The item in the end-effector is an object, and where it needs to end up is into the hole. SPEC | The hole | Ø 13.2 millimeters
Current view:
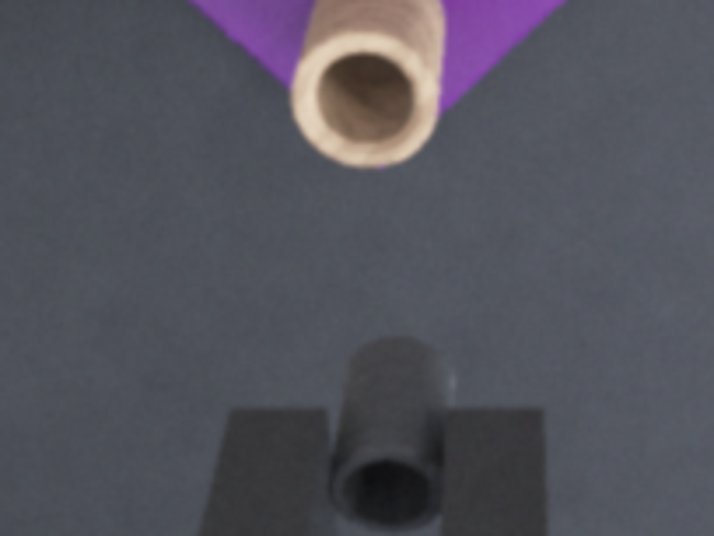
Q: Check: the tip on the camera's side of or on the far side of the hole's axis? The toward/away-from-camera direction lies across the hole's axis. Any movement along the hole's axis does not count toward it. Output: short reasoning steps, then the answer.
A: Tip at (399, 380), hole at (364, 102)
Gap along the axis ≈ 39.6 mm
Pushed straight in, it lands at (416, 214)
Its miss has a component of 103.4 px away from the camera
Scale that way ≈ 6.68 px/mm
Offset = 103.4 / 6.68 = 15.5 mm
So: far side
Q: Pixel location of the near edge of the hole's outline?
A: (370, 55)
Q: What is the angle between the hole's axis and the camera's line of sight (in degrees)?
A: 25 deg
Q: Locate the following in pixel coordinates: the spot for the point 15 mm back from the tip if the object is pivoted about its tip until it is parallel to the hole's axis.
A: (391, 459)
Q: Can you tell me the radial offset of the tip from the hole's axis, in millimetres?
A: 17.9 mm
